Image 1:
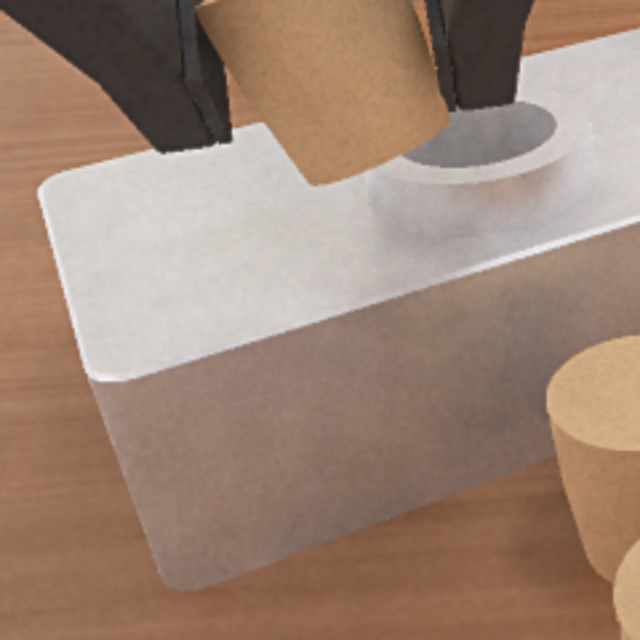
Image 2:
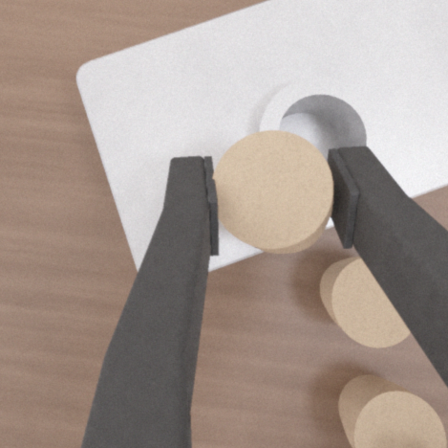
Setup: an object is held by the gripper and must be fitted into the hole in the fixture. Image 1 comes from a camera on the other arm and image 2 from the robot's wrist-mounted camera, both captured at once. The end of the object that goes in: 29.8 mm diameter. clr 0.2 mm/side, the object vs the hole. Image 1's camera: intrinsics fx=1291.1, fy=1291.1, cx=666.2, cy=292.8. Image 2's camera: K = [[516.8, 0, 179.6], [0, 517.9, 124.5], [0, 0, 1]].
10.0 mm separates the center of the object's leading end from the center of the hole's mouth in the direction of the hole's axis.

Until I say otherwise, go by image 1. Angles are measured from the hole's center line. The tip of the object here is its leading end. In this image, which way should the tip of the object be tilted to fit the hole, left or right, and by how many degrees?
Left, 16 degrees

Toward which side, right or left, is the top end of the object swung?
left

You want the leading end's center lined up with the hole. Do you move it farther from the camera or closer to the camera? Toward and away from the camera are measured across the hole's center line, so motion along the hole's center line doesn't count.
Farther

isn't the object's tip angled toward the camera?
yes

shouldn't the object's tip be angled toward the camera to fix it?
no
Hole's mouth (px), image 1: [475, 132]
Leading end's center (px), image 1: [379, 149]
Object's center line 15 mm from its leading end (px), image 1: [337, 65]
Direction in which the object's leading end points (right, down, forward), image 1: [0.37, 0.85, 0.36]
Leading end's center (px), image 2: [285, 212]
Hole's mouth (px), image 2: [322, 137]
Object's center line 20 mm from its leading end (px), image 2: [276, 197]
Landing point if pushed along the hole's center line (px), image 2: [280, 212]
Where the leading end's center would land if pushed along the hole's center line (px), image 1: [390, 203]

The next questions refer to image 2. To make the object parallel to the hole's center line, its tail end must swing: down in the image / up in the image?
Down
